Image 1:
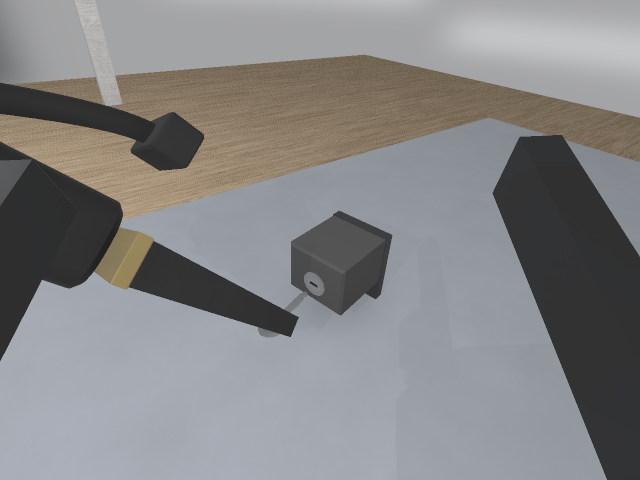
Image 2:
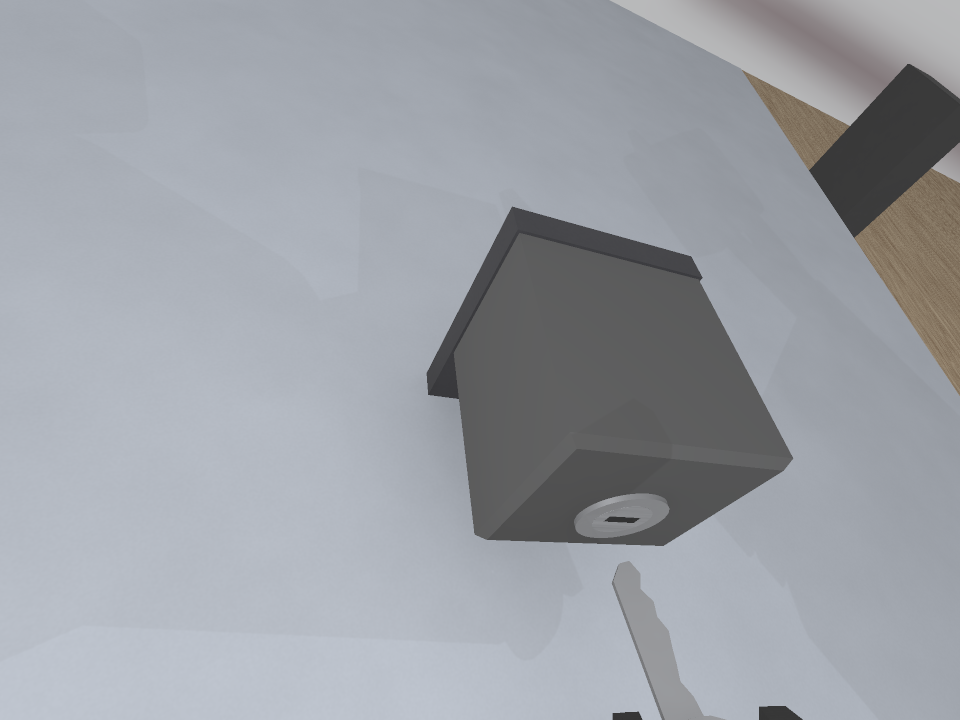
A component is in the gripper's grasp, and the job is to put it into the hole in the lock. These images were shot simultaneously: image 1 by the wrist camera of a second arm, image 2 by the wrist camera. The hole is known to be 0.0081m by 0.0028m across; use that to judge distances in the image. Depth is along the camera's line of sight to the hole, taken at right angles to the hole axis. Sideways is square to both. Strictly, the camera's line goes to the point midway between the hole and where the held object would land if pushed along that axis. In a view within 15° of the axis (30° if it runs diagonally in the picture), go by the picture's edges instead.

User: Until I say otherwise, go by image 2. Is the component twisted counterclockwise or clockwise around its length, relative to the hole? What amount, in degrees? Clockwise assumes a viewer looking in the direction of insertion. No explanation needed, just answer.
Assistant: 23° counterclockwise
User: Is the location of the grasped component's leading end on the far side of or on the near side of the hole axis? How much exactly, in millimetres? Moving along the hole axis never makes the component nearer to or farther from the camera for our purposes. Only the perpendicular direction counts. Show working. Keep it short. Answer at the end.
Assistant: Image 2: leading end at (623, 563), hole at (622, 519)
Image 1: leading end at (306, 292), hole at (313, 284)
Let g be the gap along the axis, d the offset away from image 2's camera, and s the offset to the right in image 2
s ≈ -2.2 mm
In image 2 it looks 8.7 mm out along the axis: 0.94 g + 0.34 d = 8.7
In image 1 it looks 1.7 mm across the axis (down is positive): 0.96 d + 0.29 s = 1.7
Solving: g = 8.4 mm, d = 2.4 mm
Final answer: 2.4 mm to the far side
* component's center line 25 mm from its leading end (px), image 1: (286, 312)
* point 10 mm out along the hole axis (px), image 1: (305, 290)
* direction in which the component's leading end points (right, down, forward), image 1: [0.54, -0.47, 0.70]
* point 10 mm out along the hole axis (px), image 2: (635, 565)
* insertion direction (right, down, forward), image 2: [-0.12, -0.78, 0.62]
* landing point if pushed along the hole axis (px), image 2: (613, 525)
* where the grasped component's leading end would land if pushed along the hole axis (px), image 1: (313, 287)
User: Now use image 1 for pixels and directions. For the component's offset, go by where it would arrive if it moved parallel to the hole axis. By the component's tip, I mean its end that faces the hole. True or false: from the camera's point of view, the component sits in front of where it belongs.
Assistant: False
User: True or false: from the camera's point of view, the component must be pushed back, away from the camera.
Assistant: False
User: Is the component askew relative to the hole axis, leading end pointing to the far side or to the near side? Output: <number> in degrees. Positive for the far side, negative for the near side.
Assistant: 4
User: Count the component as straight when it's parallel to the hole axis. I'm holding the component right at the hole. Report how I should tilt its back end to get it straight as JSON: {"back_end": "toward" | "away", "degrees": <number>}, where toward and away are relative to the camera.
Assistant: {"back_end": "away", "degrees": 4}
